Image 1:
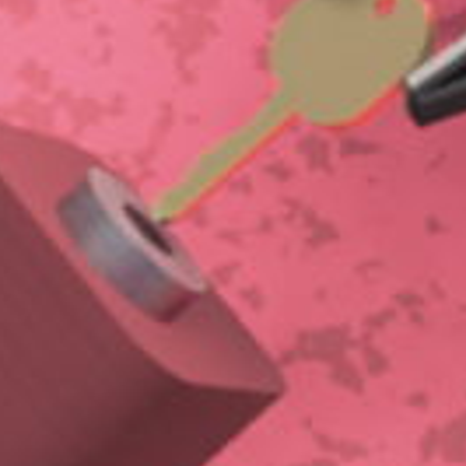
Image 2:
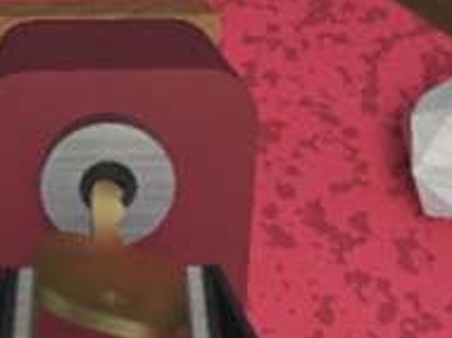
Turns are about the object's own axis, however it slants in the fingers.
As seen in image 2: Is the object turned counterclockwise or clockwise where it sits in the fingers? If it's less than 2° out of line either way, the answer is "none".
clockwise

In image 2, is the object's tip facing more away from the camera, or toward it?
away

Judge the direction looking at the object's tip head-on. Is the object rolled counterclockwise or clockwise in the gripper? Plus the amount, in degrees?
counterclockwise, 19°

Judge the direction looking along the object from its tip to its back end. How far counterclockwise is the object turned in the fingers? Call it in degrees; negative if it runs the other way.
19

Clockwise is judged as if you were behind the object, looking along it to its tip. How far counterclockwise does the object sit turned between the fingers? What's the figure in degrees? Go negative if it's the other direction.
-19
